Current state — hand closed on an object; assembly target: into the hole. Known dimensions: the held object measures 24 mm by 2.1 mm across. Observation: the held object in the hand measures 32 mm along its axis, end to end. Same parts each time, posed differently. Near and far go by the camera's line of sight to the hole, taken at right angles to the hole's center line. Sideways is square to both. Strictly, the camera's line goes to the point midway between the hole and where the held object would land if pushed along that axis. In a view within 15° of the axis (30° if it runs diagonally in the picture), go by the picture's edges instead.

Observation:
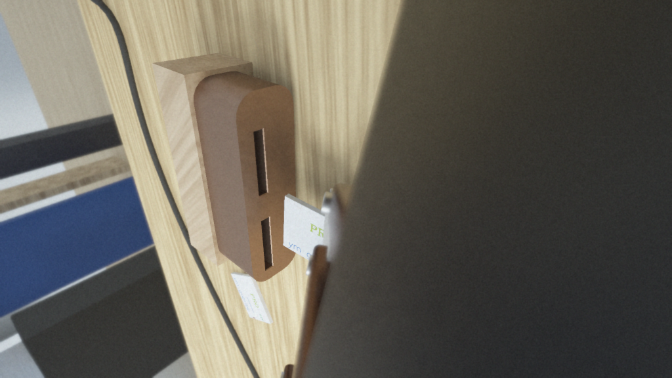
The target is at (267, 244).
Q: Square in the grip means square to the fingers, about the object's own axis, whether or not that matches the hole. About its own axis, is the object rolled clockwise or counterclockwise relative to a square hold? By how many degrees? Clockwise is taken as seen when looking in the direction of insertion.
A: Counterclockwise, 19°
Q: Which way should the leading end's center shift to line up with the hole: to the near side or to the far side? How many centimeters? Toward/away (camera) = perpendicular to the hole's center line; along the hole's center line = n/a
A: Far side, 1.2 cm
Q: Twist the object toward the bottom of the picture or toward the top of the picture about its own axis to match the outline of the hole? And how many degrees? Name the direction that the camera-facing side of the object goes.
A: Up, 1°
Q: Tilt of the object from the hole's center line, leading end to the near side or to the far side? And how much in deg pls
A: Near side, 9°
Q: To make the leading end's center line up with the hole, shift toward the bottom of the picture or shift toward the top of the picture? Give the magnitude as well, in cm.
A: Down, 1.2 cm
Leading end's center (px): (285, 220)
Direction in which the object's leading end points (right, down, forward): [-0.83, -0.39, 0.41]

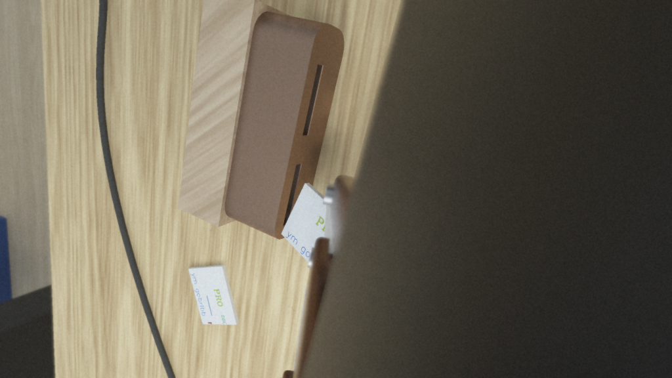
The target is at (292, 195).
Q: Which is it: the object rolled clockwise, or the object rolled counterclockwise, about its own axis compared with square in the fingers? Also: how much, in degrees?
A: Clockwise, 2°
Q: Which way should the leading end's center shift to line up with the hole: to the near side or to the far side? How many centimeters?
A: Far side, 0.3 cm
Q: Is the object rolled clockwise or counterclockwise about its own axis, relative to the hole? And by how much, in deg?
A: 0°
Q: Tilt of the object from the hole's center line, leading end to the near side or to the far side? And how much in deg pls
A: Far side, 9°
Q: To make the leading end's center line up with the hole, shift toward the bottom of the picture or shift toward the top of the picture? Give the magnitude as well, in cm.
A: Up, 0.4 cm
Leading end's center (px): (294, 208)
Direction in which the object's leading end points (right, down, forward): [-0.66, -0.57, 0.49]

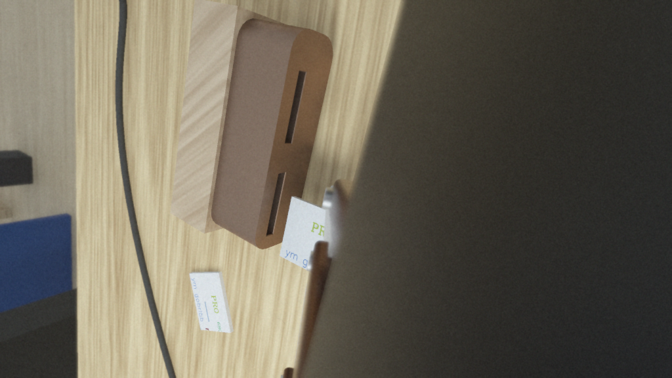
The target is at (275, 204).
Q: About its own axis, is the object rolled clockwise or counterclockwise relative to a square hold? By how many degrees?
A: Clockwise, 5°
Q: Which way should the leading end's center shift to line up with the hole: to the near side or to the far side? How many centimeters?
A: Near side, 0.4 cm
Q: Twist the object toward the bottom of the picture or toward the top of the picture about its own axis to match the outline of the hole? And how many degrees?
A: Down, 5°
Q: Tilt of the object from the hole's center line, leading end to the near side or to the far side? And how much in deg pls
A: Far side, 5°
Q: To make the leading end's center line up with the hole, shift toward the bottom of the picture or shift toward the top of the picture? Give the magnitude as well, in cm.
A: Up, 0.5 cm
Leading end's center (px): (287, 226)
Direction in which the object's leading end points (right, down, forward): [-0.80, -0.28, 0.53]

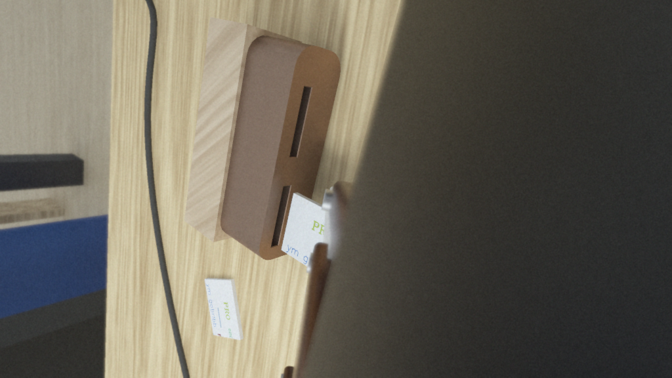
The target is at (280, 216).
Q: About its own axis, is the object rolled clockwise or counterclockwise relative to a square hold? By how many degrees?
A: 0°
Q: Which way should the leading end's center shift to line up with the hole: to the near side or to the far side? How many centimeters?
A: 0.0 cm
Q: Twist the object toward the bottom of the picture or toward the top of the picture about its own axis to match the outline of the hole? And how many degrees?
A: 0°
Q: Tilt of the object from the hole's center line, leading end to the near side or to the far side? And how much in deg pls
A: 0°
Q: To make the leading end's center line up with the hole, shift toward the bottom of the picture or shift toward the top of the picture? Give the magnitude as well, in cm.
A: 0.0 cm
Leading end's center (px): (288, 221)
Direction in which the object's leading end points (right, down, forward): [-0.77, -0.36, 0.53]

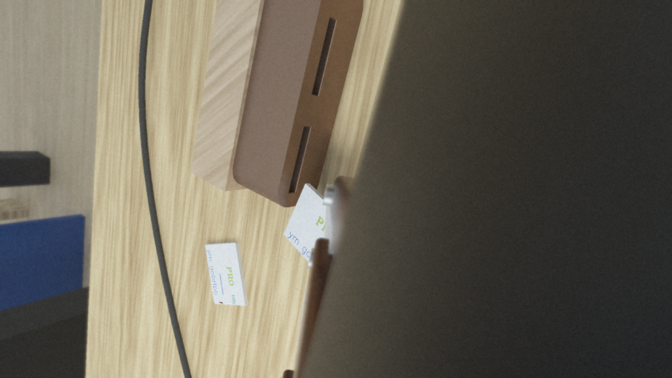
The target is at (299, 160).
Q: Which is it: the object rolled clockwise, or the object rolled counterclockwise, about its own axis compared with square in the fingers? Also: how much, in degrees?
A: Clockwise, 1°
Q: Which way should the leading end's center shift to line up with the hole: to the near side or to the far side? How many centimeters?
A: Near side, 0.7 cm
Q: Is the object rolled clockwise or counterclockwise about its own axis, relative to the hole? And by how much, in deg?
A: Counterclockwise, 2°
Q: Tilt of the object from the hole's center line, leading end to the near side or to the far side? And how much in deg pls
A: Far side, 4°
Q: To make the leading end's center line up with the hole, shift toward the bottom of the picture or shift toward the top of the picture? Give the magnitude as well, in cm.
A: Up, 1.7 cm
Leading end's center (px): (295, 209)
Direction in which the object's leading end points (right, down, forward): [-0.64, -0.56, 0.53]

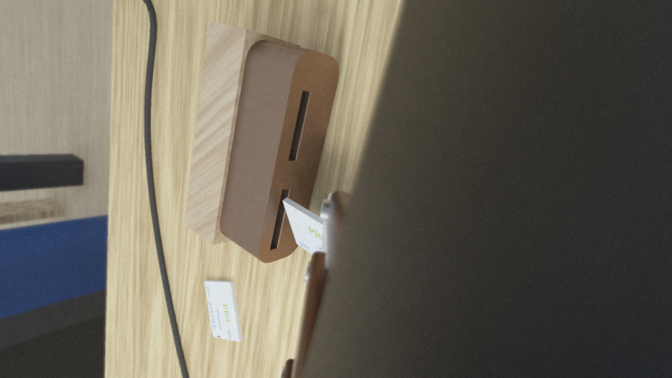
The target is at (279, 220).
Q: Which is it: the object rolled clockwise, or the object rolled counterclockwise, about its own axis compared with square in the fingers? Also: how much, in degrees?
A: Counterclockwise, 32°
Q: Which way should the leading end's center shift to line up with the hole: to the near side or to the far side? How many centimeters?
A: Near side, 0.1 cm
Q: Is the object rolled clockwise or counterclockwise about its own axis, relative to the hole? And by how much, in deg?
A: Counterclockwise, 32°
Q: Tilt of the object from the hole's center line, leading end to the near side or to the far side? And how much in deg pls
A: Far side, 4°
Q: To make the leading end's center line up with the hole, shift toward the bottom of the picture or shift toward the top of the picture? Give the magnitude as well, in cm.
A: Down, 0.2 cm
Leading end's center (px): (291, 221)
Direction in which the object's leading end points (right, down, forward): [-0.71, -0.36, 0.60]

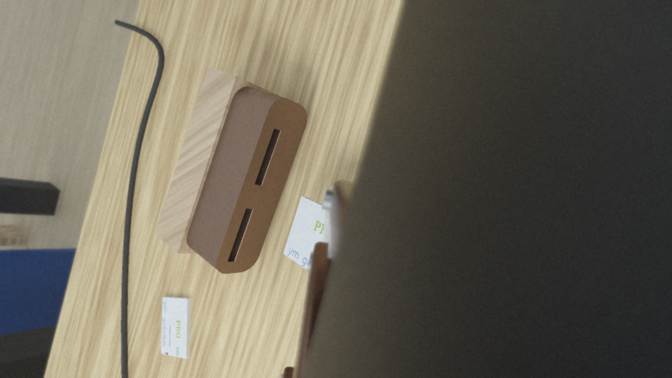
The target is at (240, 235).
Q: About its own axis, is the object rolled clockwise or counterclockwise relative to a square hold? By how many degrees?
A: Clockwise, 11°
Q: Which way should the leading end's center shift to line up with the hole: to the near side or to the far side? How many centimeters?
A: Far side, 1.0 cm
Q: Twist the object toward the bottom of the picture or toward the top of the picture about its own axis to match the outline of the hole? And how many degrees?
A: 0°
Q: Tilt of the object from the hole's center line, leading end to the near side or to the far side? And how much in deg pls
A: Far side, 9°
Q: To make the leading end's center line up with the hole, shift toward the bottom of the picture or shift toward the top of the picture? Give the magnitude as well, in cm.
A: Down, 1.6 cm
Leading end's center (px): (293, 225)
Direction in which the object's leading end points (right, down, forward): [-0.68, -0.28, 0.68]

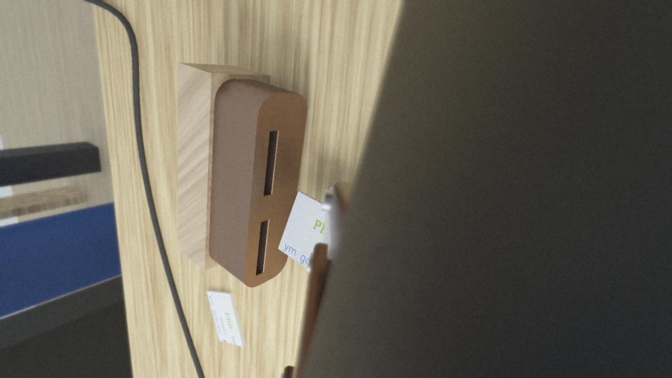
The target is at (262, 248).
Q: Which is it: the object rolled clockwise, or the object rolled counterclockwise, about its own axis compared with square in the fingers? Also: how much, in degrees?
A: Clockwise, 9°
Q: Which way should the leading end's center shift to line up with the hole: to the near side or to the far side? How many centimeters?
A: Far side, 1.0 cm
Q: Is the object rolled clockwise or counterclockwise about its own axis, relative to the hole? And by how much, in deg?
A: Clockwise, 16°
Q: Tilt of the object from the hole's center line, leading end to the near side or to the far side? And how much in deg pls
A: 0°
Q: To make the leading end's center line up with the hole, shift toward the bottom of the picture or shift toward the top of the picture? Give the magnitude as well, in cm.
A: Down, 1.5 cm
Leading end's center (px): (289, 220)
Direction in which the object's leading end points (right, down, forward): [-0.76, -0.38, 0.53]
